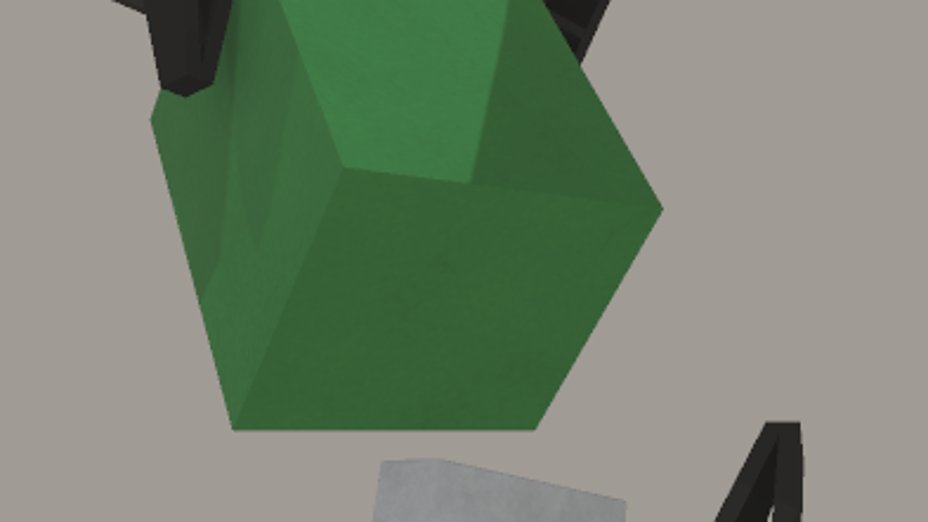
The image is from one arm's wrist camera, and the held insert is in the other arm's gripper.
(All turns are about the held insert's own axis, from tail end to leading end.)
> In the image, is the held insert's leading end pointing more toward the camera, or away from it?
toward

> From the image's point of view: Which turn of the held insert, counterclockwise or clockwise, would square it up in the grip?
clockwise

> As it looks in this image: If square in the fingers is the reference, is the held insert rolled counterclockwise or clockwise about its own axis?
counterclockwise

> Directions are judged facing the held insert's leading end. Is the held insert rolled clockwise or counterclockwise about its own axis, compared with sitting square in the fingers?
counterclockwise
